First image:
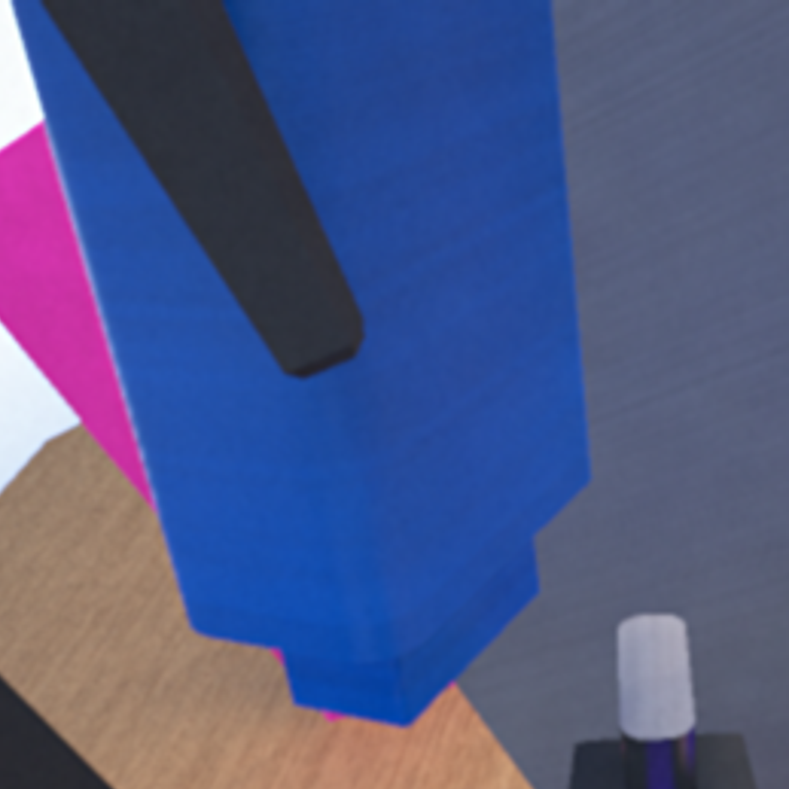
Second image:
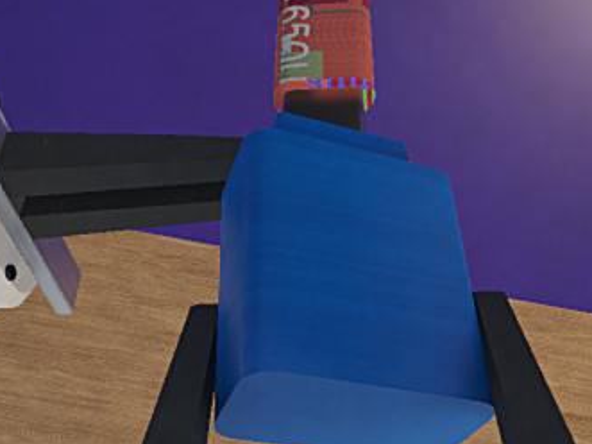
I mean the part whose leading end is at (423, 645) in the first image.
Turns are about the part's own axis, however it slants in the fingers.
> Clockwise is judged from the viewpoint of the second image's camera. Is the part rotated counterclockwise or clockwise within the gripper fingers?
Clockwise
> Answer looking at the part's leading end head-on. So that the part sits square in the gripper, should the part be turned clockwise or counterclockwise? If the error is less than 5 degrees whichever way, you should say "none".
Clockwise
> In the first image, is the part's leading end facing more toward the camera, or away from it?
Away
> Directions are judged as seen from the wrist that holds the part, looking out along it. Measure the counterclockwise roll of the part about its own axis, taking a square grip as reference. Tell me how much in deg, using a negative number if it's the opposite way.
-24
